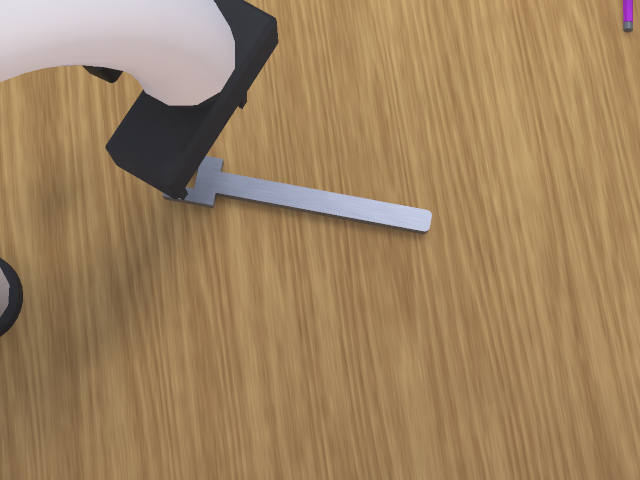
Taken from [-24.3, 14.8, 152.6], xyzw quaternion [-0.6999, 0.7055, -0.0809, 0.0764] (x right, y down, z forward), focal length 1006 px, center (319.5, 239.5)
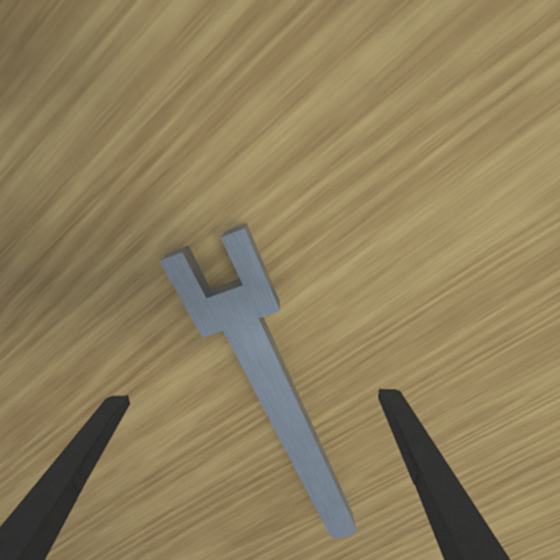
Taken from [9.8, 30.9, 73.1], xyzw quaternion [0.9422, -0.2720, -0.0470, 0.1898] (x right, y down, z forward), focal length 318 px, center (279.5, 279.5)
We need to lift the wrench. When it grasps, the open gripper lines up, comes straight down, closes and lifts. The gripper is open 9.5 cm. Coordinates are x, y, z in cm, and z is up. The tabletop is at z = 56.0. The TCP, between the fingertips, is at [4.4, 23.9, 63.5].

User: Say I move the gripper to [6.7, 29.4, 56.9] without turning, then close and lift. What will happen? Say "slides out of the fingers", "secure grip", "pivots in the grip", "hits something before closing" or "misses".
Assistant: misses

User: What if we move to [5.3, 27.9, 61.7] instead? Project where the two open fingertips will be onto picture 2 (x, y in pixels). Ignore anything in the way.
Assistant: [94, 287] and [338, 282]

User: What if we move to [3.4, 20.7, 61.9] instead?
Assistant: [173, 426] and [375, 421]

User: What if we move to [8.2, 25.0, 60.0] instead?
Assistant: [209, 290] and [419, 286]

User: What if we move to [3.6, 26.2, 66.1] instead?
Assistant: [14, 423] and [342, 415]
